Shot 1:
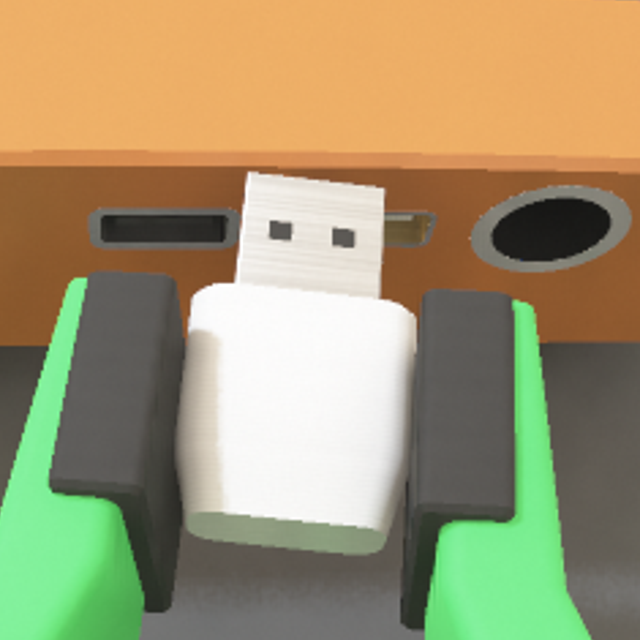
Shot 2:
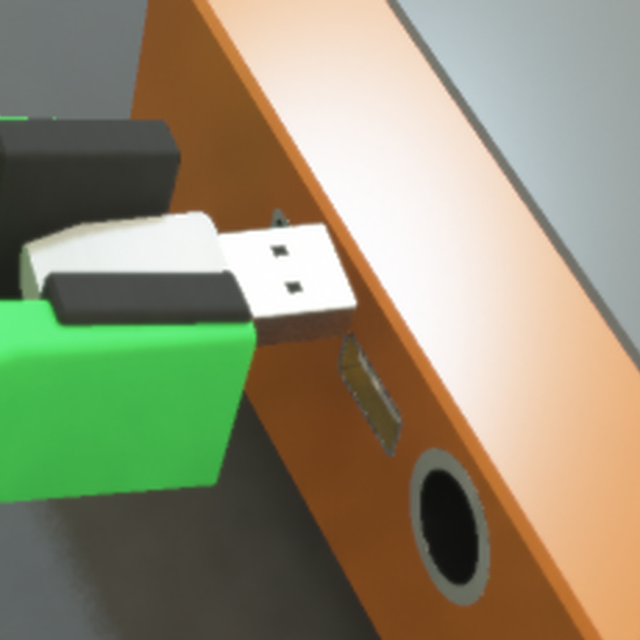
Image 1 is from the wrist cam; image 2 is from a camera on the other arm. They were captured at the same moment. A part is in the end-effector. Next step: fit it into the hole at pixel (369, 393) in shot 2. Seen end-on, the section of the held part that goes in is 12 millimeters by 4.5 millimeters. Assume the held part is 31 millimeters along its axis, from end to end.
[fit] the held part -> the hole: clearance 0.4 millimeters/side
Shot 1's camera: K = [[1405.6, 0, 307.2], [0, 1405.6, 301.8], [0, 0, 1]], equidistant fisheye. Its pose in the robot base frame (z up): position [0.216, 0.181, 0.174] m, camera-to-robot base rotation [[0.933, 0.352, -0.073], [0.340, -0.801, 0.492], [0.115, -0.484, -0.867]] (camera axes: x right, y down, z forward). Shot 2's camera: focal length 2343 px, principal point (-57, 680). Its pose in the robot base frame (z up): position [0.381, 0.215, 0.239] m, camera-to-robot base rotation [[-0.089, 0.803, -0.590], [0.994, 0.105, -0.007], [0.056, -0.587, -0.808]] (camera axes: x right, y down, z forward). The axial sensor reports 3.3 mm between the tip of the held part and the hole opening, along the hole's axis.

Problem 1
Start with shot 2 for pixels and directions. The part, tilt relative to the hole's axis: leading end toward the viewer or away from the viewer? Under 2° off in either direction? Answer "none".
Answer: toward

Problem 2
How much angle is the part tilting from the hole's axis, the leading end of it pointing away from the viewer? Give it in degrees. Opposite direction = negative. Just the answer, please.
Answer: -6

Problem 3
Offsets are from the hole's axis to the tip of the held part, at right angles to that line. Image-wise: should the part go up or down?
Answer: Down

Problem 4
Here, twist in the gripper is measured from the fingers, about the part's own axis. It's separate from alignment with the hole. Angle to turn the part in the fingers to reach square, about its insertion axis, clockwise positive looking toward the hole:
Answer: -7°

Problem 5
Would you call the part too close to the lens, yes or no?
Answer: Yes

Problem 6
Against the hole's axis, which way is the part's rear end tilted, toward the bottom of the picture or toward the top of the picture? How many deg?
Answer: 6° up
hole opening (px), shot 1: (362, 229)
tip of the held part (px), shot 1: (314, 192)
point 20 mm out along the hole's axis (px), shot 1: (381, 421)
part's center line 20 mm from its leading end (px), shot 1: (296, 401)
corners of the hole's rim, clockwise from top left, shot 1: (299, 214), (432, 215), (422, 243), (293, 243)
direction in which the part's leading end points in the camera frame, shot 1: [0.07, -0.87, 0.48]
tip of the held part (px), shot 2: (337, 279)
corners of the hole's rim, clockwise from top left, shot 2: (349, 333), (401, 420), (390, 454), (339, 367)
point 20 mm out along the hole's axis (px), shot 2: (193, 432)
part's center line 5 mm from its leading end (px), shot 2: (289, 284)
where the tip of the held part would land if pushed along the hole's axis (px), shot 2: (366, 273)
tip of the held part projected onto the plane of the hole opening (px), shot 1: (311, 160)
